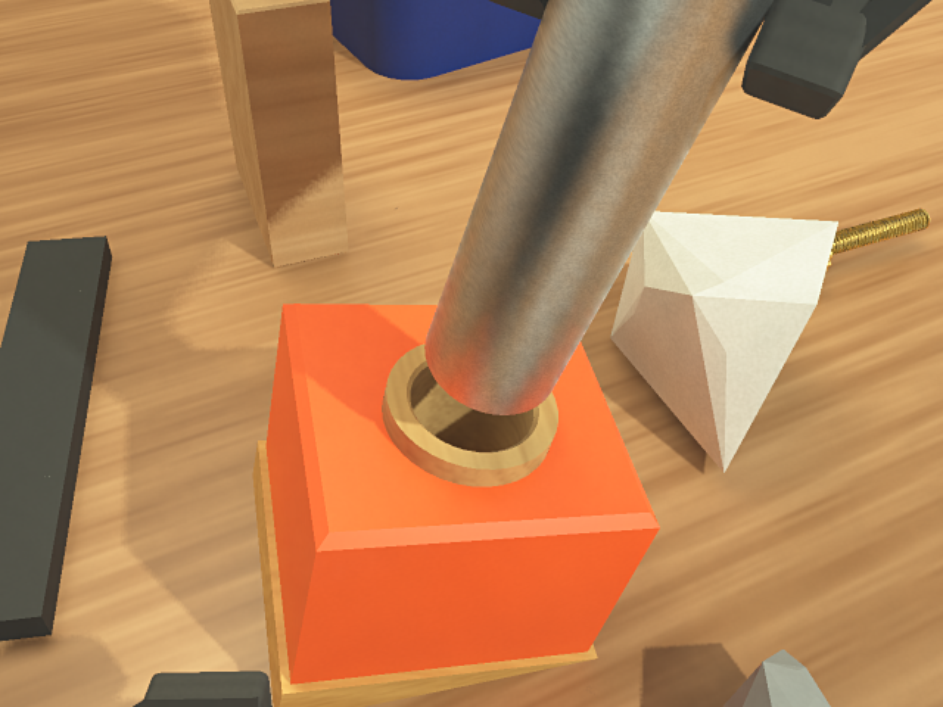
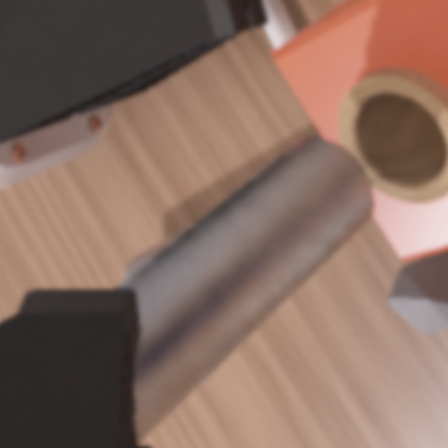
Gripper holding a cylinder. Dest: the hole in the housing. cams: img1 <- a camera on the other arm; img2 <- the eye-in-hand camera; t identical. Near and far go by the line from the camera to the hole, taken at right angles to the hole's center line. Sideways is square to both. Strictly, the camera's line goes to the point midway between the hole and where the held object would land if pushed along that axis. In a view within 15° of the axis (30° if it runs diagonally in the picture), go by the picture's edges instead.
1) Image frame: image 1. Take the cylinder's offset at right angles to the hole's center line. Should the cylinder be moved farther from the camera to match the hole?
Yes
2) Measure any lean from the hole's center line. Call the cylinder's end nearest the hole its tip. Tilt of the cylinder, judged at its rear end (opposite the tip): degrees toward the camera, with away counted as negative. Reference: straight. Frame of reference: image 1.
9°
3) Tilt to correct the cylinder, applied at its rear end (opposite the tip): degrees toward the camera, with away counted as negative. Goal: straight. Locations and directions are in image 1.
-9°
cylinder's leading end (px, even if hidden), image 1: (488, 363)
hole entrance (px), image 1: (473, 400)
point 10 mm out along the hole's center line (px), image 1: (487, 356)
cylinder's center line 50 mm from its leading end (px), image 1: (611, 98)
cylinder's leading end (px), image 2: (337, 176)
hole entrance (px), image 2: (399, 141)
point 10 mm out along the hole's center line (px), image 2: (374, 167)
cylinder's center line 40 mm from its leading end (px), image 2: (183, 312)
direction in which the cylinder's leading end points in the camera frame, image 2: [0.62, -0.44, 0.65]
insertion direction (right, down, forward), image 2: [0.52, -0.38, 0.77]
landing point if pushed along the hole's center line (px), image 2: (373, 140)
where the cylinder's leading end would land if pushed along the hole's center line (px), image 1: (468, 426)
